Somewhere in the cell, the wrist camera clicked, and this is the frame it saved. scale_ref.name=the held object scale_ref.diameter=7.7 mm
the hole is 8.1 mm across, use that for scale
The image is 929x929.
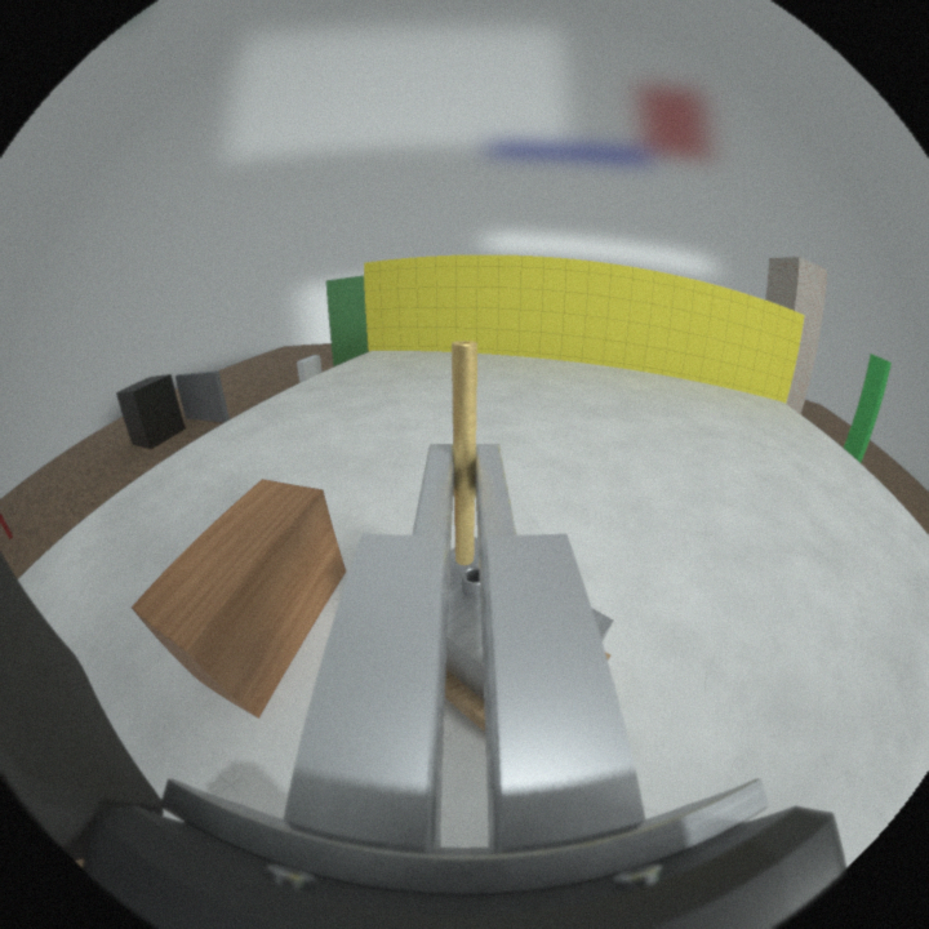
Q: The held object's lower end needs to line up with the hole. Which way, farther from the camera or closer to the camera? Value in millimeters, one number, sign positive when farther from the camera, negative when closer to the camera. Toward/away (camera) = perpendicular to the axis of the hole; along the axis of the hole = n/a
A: +3
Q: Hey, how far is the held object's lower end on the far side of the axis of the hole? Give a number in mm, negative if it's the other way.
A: -3
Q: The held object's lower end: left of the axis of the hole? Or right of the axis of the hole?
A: left
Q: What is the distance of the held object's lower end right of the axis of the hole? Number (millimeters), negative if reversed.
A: -4
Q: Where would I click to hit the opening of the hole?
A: (474, 575)
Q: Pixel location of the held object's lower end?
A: (464, 558)
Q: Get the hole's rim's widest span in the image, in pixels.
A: 18 px
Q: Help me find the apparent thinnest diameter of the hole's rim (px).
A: 13 px
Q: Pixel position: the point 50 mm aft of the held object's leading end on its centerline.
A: (464, 451)
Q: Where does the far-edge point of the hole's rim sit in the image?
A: (474, 568)
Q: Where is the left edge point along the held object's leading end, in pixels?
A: (455, 558)
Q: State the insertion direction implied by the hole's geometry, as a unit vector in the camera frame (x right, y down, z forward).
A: [0.00, 0.87, 0.49]
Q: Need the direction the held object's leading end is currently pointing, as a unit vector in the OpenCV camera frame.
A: [0.00, 0.87, 0.49]
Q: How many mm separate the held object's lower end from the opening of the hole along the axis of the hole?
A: 14 mm
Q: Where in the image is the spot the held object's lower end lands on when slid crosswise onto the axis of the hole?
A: (475, 553)
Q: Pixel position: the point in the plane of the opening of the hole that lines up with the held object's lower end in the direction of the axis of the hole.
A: (464, 580)
